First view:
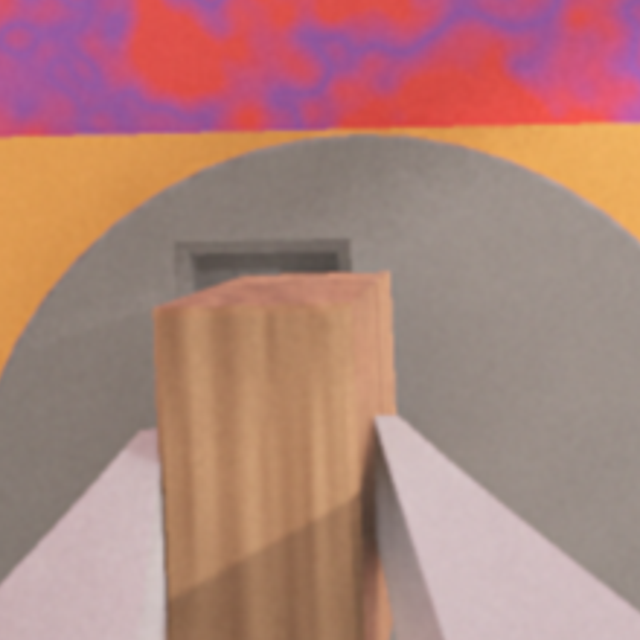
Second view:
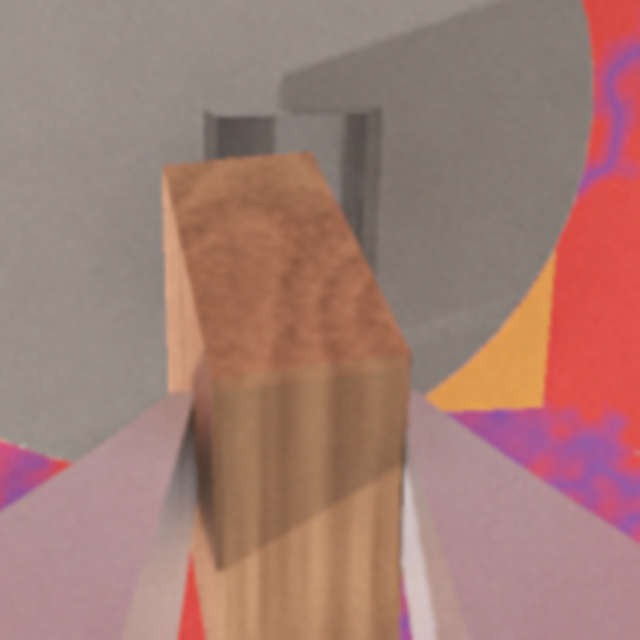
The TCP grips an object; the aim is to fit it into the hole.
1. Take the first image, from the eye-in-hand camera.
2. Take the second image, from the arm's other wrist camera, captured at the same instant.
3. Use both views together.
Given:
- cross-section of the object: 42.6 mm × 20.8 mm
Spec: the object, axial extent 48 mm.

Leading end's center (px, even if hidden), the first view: (322, 425)
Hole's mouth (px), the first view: (266, 401)
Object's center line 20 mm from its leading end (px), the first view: (300, 457)
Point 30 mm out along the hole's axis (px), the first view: (249, 449)
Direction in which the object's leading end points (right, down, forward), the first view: [0.14, 0.03, 0.99]
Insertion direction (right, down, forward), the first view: [0.02, 0.01, 1.00]
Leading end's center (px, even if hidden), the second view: (238, 289)
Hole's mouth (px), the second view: (291, 254)
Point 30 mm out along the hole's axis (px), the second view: (313, 374)
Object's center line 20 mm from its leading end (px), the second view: (264, 376)
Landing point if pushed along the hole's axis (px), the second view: (234, 248)
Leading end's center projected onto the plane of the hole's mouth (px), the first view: (324, 408)

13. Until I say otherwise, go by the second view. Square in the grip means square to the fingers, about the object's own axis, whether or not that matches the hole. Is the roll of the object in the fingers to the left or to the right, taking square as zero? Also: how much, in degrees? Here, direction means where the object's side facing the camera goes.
0 degrees

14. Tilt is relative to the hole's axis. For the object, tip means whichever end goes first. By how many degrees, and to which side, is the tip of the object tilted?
6° to the left

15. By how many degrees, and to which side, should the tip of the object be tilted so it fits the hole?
6° to the right

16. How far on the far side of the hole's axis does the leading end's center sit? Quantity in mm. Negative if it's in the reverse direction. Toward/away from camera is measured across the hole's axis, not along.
-2

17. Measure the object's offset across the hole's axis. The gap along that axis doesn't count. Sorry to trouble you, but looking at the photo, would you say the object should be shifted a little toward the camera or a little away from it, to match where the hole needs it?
away

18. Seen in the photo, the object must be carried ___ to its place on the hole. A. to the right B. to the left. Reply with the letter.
A

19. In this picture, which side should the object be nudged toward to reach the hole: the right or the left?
It should be nudged toward the right.

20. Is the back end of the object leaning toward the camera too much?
No

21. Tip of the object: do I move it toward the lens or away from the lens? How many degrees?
Away from the lens, 2°
